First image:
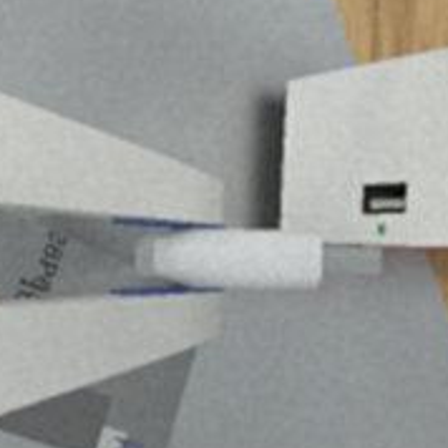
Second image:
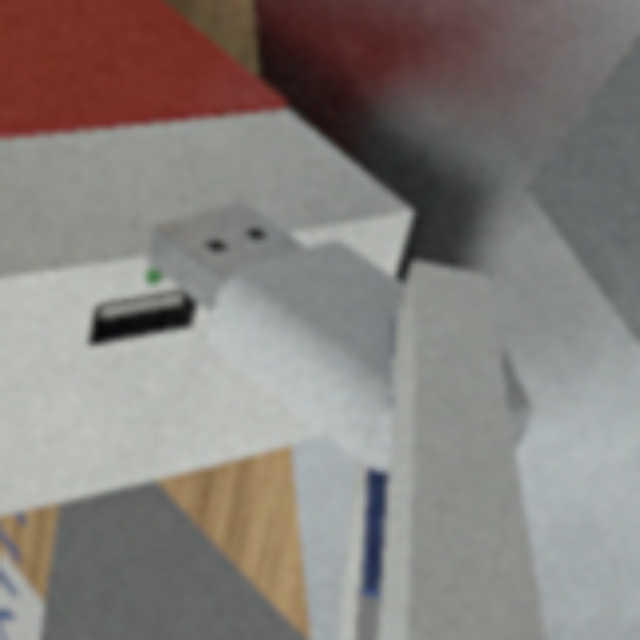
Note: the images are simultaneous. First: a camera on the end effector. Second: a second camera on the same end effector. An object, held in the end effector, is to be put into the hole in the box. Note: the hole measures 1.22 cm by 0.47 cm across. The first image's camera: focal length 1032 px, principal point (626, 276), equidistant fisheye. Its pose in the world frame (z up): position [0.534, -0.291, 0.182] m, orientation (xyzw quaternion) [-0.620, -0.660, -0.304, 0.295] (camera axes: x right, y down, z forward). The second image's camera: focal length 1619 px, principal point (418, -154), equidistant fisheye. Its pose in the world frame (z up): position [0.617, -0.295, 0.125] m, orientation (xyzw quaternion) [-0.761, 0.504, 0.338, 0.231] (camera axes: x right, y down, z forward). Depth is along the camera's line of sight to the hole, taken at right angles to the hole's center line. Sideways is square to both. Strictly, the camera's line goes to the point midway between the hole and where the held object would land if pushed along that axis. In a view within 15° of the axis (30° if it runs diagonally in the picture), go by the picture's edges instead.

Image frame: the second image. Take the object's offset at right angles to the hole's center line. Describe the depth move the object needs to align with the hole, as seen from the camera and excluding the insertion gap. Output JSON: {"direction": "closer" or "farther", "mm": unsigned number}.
{"direction": "farther", "mm": 5}
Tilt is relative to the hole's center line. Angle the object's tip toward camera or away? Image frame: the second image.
away
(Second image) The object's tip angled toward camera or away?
toward
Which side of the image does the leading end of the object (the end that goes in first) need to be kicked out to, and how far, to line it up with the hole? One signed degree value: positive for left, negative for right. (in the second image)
-6.3°
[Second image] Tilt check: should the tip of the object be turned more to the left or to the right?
right
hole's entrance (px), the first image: (383, 198)
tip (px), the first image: (366, 260)
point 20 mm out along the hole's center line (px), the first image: (283, 191)
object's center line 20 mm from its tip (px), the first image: (257, 258)
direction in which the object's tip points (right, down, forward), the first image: [0.75, 0.01, 0.66]
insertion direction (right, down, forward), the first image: [0.64, 0.01, 0.77]
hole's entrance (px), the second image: (144, 316)
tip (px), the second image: (194, 231)
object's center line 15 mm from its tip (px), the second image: (297, 307)
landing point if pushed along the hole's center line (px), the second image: (189, 225)
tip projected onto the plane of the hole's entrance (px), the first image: (370, 260)
